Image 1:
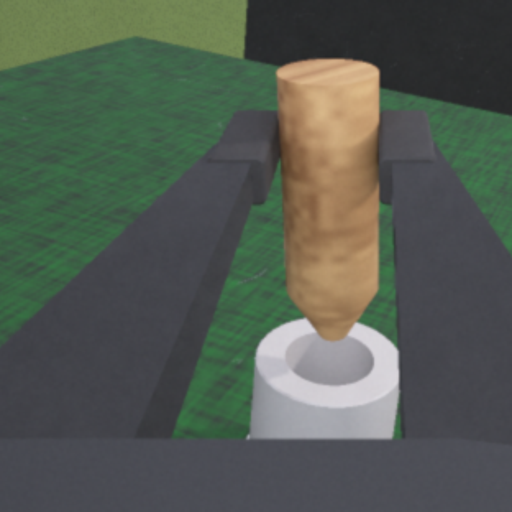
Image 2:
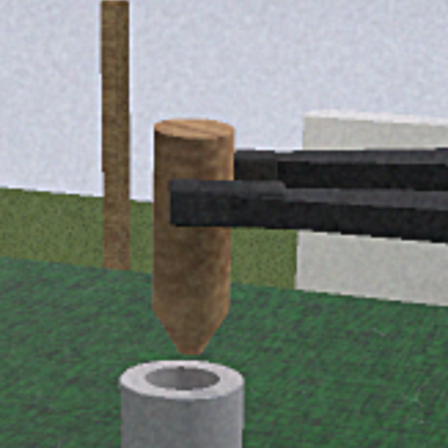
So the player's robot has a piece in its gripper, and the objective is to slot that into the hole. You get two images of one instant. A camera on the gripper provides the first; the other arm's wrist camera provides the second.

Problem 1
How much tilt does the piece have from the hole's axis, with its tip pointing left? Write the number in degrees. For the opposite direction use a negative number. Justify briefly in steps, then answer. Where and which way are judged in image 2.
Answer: Tip at [190, 350]
50 mm back along its center line: [193, 167]
If it were straight, that would be at [192, 162]
The difference has a component of 0.7 px right
At about 3.99 px/mm, that's 0.7 / 3.99 = 0.2 mm
Its rear end leans asin(0.2 / 50) = 0° that way
Answer: 0

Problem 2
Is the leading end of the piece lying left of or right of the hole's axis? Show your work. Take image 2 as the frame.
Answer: Tip at [190, 350], hole at [182, 378]
Gap along the axis ≈ 7.8 mm
Pushed straight in, it lands at [189, 378]
Its miss has a component of 7.5 px right
Scale that way ≈ 3.69 px/mm
Offset = 7.5 / 3.69 = 2.0 mm
Answer: Right

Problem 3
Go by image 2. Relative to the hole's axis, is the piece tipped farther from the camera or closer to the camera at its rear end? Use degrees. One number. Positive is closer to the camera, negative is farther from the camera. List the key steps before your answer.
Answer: If it were straight, the piece would be seen about 73° from end-on
It's seen about 66° from end-on
Its rear end leans 73 - 66 = 7° closer to the camera, so its tip points farther from the camera
Answer: 7
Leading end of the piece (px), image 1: [333, 333]
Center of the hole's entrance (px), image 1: [329, 357]
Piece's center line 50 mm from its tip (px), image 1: [328, 118]
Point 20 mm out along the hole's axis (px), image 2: [183, 306]
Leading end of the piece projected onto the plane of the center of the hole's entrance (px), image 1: [330, 362]

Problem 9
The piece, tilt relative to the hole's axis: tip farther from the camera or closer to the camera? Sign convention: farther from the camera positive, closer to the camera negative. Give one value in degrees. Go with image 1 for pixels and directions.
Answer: 0

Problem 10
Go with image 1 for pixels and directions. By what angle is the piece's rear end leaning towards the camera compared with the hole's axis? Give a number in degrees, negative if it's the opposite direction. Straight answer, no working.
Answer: 0
